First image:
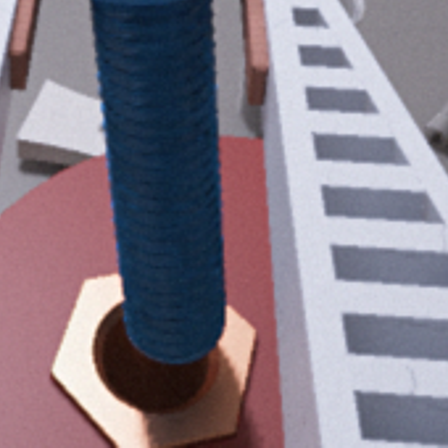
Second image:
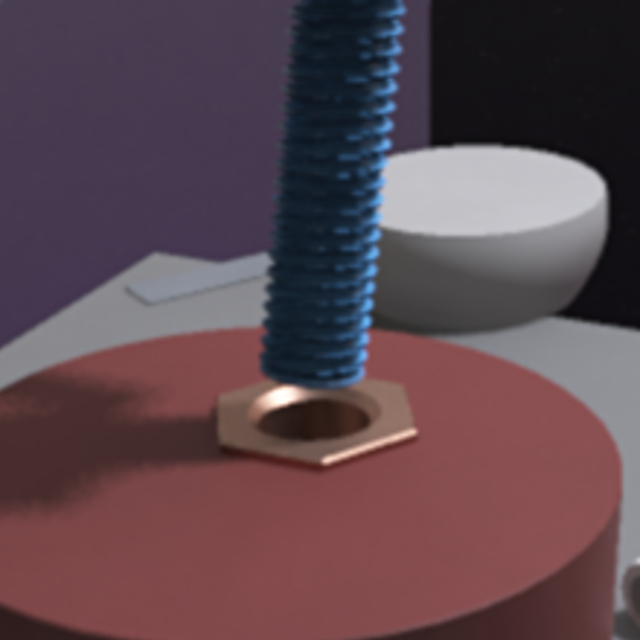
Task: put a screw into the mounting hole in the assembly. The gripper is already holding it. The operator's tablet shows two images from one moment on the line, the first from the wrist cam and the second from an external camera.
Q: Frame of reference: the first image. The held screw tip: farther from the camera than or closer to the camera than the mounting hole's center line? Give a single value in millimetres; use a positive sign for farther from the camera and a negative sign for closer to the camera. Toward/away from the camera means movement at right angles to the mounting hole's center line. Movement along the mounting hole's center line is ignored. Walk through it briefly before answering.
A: The first image: leading end at (175, 320), mounting hole at (155, 350)
The second image: leading end at (310, 373), mounting hole at (313, 412)
Let g be the gap along the axis, d the offset away from the first image's camera, and s the offset to the right in the first image
s ≈ 3.4 mm
In the first image it looks 5.5 mm out along the axis: 0.54 g + 0.84 d - 0.01 s = 5.5
In the second image it looks 7.1 mm out along the axis: 0.91 g - 0.12 d - 0.4 s = 7.1
Solving: g = 9.4 mm, d = 0.6 mm
=> 0.6

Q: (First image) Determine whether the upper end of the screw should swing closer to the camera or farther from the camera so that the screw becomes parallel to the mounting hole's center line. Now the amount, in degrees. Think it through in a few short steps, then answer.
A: Leading end at (175, 320)
50 mm back along its center line: (159, 113)
If it were straight, that would be at (192, 134)
The difference has a component of 19.5 px farther from the camera
At about 4.52 px/mm, that's 19.5 / 4.52 = 4.3 mm
Its upper end leans asin(4.3 / 50) = 5° that way, so its leading end points closer to the camera
=> Closer, 5°

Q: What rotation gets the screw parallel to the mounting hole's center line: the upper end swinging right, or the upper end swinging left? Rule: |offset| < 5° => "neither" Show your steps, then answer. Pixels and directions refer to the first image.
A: Leading end at (175, 320)
50 mm back along its center line: (159, 113)
If it were straight, that would be at (192, 134)
The difference has a component of 34.7 px left
At about 6.02 px/mm, that's 34.7 / 6.02 = 5.8 mm
Its upper end leans asin(5.8 / 50) = 7° that way, so its leading end points right
=> Right

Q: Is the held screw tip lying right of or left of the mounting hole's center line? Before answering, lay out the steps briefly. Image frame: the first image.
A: Leading end at (175, 320), mounting hole at (155, 350)
Gap along the axis ≈ 9.4 mm
Pushed straight in, it lands at (173, 349)
Its miss has a component of 17.4 px right
Scale that way ≈ 5.19 px/mm
Offset = 17.4 / 5.19 = 3.4 mm
=> Right
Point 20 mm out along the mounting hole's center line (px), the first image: (160, 285)
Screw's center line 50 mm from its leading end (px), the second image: (338, 94)
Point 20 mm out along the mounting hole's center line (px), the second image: (311, 311)
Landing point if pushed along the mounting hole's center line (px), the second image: (311, 420)
